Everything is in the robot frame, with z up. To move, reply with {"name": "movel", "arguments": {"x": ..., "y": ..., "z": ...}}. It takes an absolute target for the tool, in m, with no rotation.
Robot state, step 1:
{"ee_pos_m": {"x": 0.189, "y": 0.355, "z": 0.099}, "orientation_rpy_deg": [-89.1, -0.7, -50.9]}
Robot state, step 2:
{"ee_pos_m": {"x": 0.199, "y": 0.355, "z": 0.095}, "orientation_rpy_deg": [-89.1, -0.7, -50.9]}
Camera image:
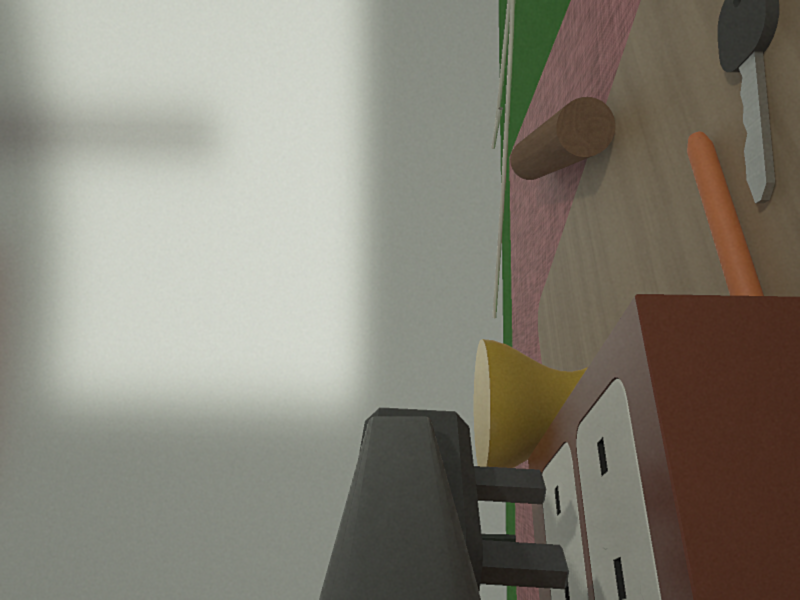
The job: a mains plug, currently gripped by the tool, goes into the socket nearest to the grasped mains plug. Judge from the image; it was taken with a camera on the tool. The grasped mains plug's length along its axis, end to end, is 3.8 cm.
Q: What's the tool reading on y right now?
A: 0.355 m
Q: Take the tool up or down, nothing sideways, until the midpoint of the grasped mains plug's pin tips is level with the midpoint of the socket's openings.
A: {"name": "movel", "arguments": {"x": 0.199, "y": 0.355, "z": 0.085}}
